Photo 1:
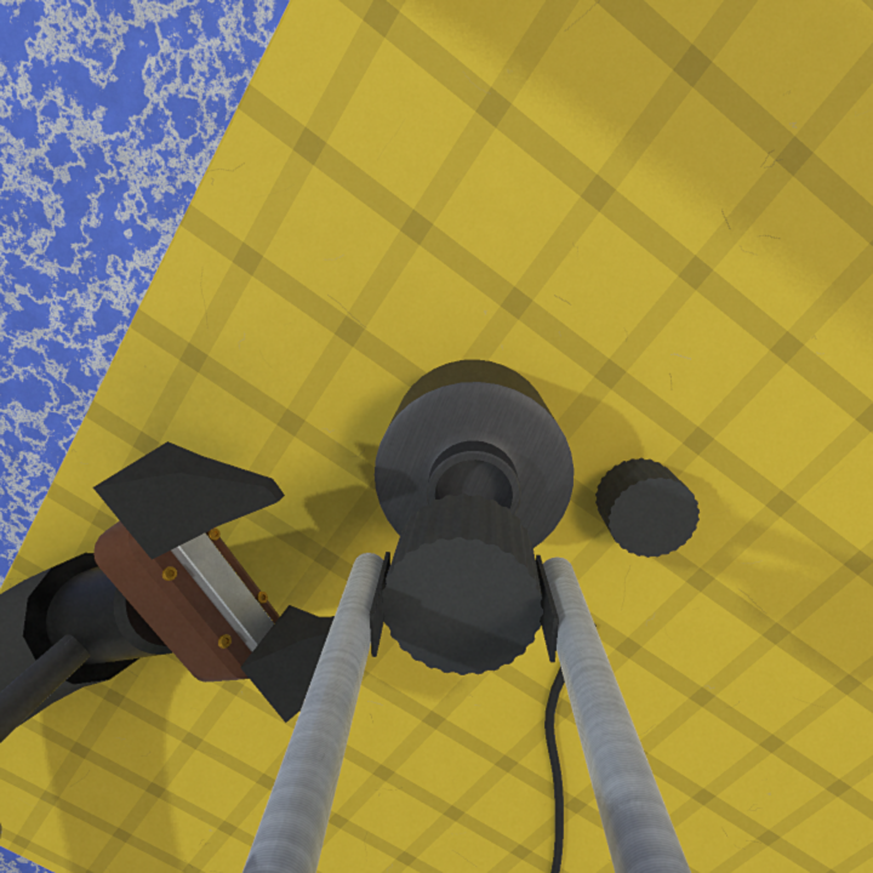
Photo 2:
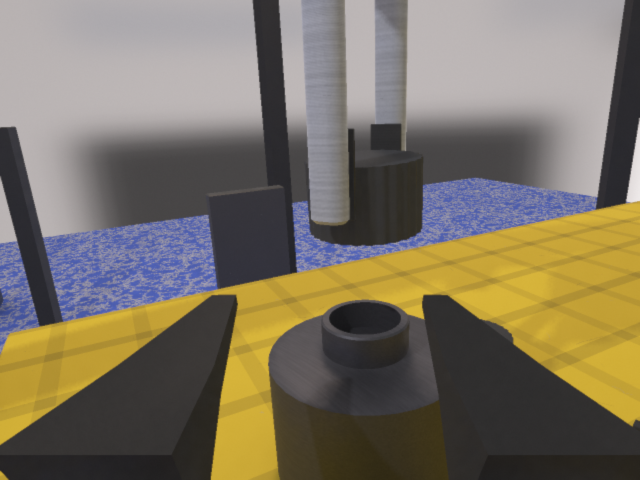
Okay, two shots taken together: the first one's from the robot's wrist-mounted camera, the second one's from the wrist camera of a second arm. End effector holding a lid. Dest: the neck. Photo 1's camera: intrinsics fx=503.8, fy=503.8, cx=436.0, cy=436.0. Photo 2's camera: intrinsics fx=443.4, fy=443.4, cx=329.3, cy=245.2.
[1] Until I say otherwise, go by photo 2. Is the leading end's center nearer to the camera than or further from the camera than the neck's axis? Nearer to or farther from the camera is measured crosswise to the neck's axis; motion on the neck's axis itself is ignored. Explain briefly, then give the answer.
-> Photo 2: leading end at [365, 227], neck at [364, 317]
Photo 1: leading end at [464, 556], neck at [473, 496]
Let g be the gap along the axis, d the offset away from photo 2's camera, and s the offset to the right in photo 2
s ≈ 0.9 mm
In photo 2 it looks 33.1 mm out along the axis: 0.89 g + 0.45 d = 33.1
In photo 1 it looks -3.3 mm across the axis (right is positive): 0.94 d + 0.35 s = -3.3
Solving: g = 39.1 mm, d = -3.8 mm
Answer: Nearer
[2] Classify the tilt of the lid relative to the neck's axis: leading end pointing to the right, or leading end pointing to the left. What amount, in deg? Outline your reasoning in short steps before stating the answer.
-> Leading end at [365, 227]
20 mm back along its center line: [363, 174]
If it were straight, that would be at [364, 174]
The difference has a component of 0.9 px to the left
At about 2.78 px/mm, that's 0.9 / 2.78 = 0.3 mm
Its tail end leans asin(0.3 / 20) = 1° that way, so its leading end points to the right
Answer: 1° right
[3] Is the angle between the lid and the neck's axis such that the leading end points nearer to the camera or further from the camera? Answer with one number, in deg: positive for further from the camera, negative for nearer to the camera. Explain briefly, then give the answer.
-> If it were straight, the lid would be seen about 75° from end-on
It's seen about 73° from end-on
Its tail end leans 75 - 73 = 2° nearer to the camera, so its leading end points further from the camera
Answer: +2
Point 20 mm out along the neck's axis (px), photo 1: [474, 520]
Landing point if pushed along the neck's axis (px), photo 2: [367, 321]
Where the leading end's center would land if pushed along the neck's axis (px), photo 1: [465, 501]
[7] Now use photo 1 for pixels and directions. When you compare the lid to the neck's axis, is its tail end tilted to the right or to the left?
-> Left
